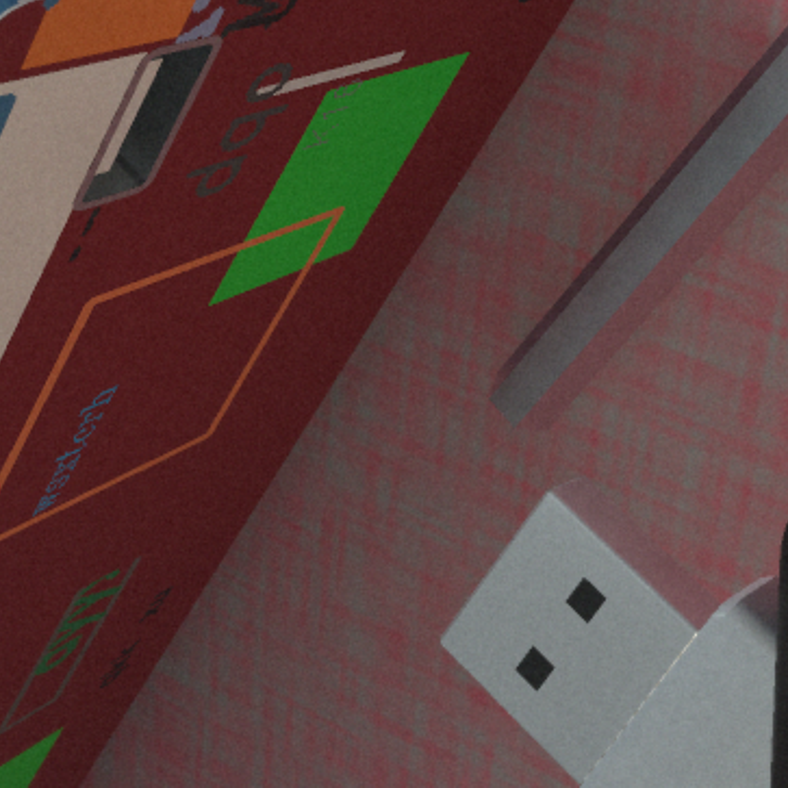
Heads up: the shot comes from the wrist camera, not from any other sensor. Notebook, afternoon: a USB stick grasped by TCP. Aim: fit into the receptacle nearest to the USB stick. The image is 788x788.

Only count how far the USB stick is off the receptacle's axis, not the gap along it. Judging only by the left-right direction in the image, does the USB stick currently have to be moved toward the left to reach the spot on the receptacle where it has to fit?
No
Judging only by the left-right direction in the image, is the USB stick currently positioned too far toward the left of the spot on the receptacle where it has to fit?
Yes
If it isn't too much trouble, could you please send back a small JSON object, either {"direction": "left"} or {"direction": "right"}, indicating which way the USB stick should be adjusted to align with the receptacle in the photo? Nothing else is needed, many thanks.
{"direction": "right"}
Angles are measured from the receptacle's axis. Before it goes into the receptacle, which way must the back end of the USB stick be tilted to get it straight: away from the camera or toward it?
The back end must be tilted 6° away from the camera.
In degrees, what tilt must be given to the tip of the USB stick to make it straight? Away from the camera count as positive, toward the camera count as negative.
-6°
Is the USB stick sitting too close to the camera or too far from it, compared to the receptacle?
Too far
